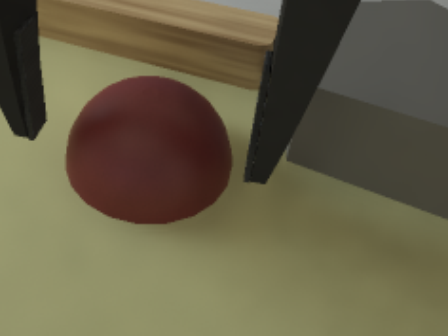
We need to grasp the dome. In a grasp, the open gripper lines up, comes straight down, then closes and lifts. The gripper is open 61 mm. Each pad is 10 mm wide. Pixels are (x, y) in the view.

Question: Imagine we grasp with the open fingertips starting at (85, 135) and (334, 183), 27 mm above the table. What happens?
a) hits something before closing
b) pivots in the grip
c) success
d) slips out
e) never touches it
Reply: e
